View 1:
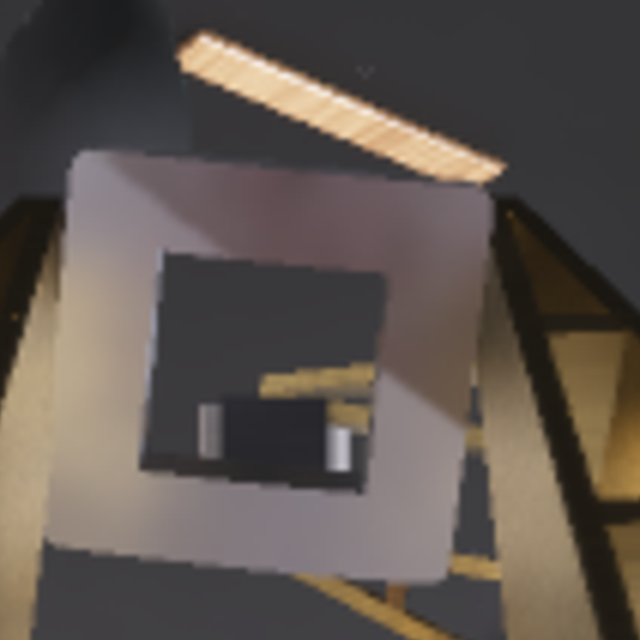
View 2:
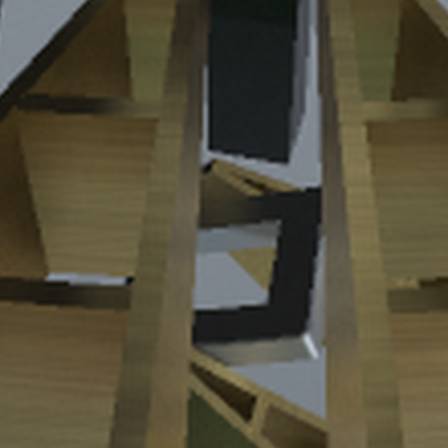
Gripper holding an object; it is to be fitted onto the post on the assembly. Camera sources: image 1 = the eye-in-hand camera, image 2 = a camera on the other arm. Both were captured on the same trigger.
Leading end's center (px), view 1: [264, 358]
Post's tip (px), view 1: [274, 448]
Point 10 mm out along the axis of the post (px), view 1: [274, 439]
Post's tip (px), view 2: [257, 131]
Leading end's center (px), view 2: [219, 266]
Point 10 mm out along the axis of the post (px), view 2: [254, 196]
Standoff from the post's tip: 24.6 mm
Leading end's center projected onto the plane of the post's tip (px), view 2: [220, 121]
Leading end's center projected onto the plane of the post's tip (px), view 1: [265, 396]
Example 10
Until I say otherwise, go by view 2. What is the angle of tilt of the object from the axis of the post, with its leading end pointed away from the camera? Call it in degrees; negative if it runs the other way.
+4
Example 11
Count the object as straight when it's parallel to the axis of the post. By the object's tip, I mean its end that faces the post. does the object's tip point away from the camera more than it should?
yes
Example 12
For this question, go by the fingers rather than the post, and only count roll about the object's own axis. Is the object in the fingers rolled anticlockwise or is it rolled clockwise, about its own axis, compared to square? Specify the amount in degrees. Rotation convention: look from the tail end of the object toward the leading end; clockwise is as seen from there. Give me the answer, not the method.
6° clockwise
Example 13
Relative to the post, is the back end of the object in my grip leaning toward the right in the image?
Yes
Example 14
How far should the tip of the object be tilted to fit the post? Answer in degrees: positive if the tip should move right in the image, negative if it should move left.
+20°
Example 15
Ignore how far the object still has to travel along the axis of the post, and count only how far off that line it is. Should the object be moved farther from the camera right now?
No
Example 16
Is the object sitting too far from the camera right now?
Yes
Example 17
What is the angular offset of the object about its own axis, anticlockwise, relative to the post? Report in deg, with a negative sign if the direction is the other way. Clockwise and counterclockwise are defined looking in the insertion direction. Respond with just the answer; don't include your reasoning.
-6
